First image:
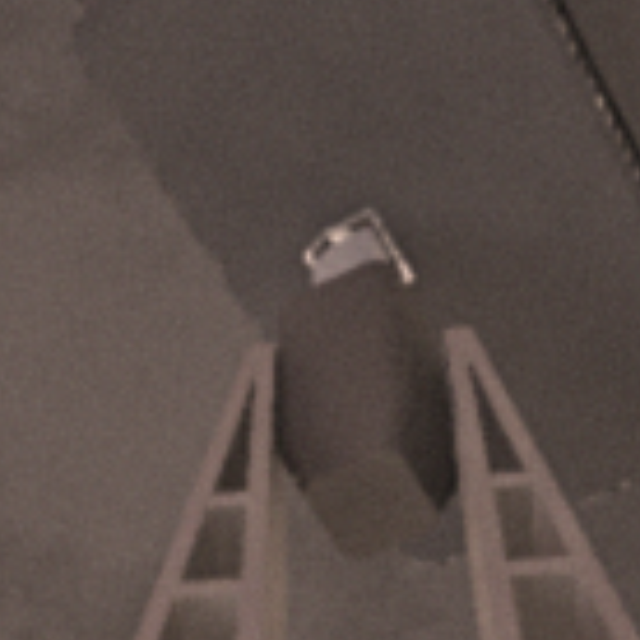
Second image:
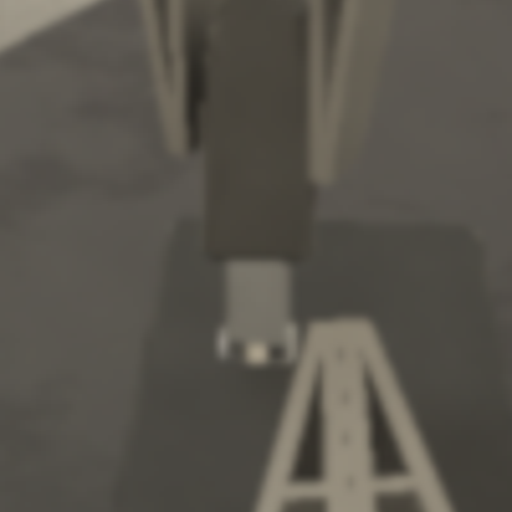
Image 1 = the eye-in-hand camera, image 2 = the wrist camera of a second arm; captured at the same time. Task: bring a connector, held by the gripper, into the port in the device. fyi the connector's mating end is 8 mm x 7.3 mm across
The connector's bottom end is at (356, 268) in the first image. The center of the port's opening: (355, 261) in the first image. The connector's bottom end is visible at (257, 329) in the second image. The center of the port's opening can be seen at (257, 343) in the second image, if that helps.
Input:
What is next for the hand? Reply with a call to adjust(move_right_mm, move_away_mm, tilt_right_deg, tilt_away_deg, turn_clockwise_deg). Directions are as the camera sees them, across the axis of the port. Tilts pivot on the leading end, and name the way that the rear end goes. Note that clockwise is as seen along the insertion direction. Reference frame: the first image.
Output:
adjust(0.0, 0.1, 0, 0, 0)
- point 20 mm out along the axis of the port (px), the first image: (362, 362)
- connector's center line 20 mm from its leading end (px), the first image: (362, 371)
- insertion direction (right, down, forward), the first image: [0.03, -0.46, 0.89]
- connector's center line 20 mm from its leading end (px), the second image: (261, 176)
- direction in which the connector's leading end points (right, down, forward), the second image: [-0.01, 0.92, 0.40]
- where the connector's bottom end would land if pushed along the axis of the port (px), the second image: (257, 343)
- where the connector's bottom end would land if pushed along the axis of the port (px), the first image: (355, 260)
